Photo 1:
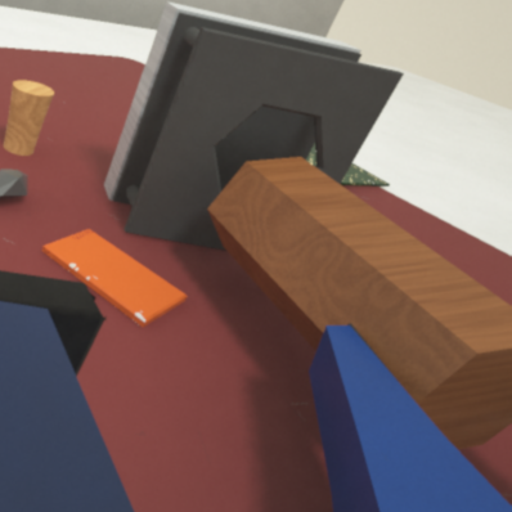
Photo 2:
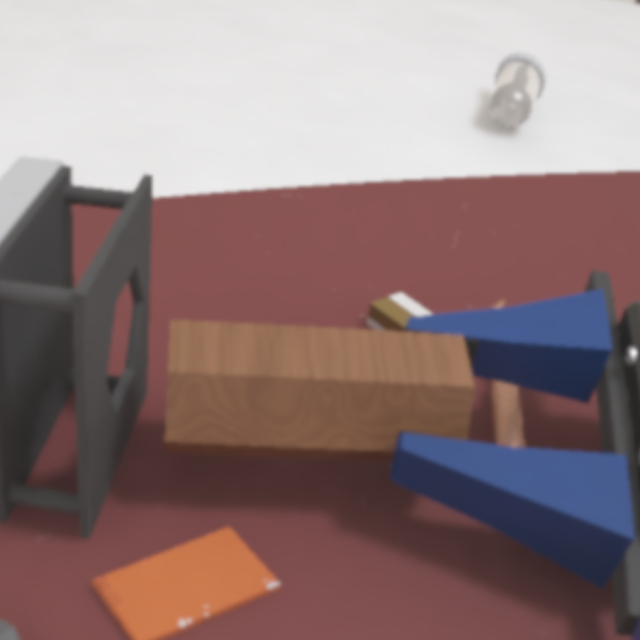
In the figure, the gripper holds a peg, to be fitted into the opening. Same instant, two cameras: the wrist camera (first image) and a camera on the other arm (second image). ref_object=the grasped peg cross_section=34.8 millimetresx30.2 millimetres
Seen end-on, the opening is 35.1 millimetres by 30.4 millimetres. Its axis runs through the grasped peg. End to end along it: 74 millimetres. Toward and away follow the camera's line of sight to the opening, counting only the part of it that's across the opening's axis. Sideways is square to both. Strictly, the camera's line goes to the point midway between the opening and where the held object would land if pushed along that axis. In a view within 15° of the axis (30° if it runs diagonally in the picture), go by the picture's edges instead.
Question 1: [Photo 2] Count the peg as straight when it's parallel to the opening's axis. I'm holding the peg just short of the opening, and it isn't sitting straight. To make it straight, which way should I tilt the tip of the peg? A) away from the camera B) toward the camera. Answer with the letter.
A

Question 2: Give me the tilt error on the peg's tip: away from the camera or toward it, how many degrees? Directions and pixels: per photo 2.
Toward the camera, 9°

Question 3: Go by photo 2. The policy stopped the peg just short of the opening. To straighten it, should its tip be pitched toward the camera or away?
Its tip should be pitched away from the camera.

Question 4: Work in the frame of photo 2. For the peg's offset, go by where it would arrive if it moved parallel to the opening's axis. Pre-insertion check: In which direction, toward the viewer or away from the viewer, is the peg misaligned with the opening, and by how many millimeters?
Away from the viewer, 3.7 mm

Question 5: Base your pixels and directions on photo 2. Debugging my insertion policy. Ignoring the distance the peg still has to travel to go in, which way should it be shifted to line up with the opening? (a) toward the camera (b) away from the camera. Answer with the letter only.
a

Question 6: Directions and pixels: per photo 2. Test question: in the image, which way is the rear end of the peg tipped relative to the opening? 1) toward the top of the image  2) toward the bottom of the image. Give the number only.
1

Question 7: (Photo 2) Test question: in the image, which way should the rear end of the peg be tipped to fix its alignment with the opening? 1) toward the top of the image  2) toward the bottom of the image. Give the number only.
2

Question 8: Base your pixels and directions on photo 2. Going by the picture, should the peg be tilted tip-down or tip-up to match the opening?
tip-up

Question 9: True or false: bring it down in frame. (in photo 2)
False
